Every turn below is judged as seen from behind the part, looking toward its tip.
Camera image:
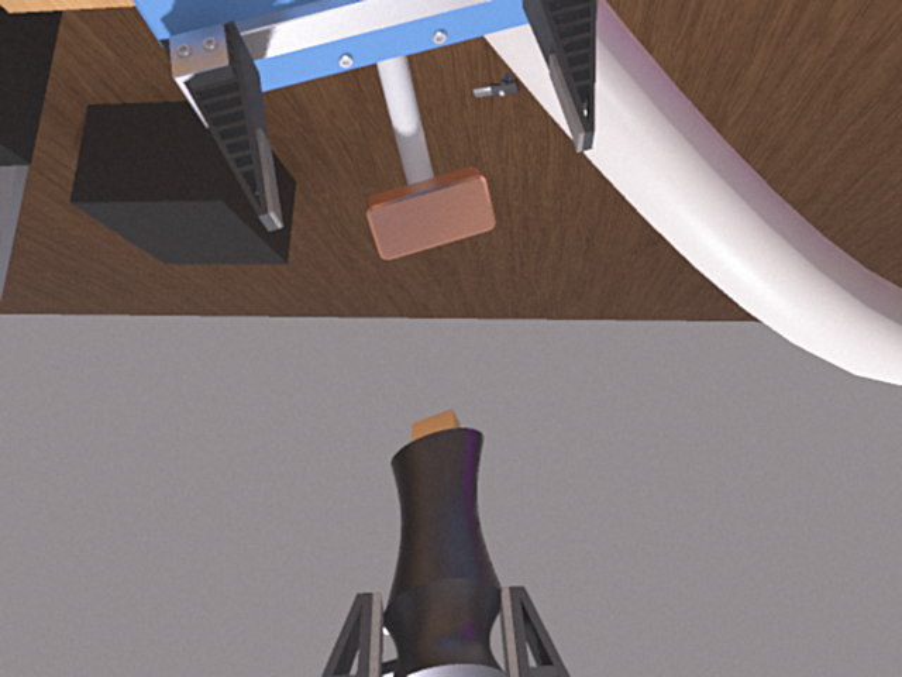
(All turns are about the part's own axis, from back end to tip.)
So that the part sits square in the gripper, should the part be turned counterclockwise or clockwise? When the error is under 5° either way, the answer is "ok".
Clockwise
